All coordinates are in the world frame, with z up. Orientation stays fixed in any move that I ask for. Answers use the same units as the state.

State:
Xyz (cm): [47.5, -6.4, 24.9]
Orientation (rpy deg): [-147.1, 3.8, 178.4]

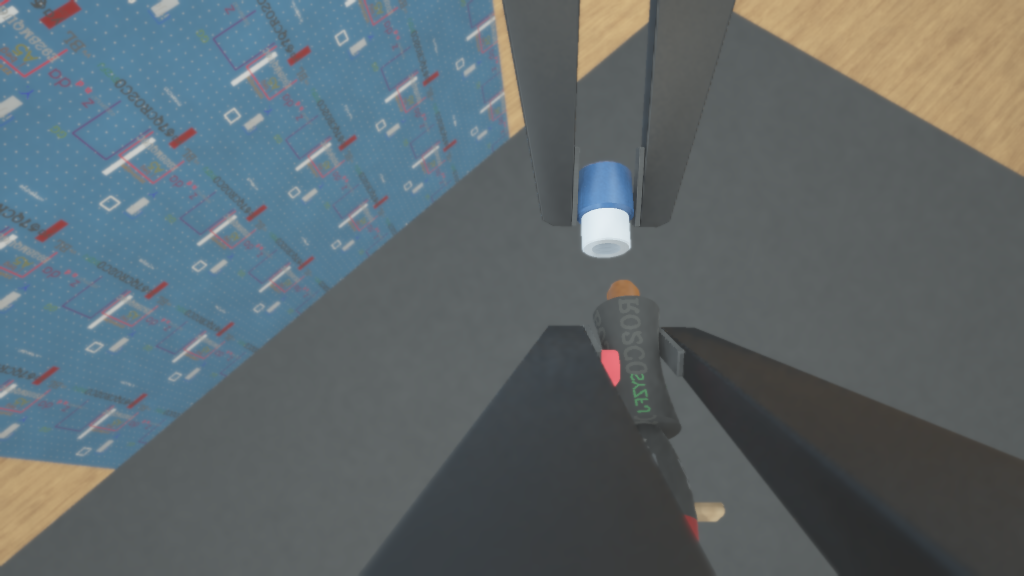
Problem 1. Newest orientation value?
[-147.1, 3.8, 178.4]

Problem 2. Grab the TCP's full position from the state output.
[47.5, -6.4, 24.9]
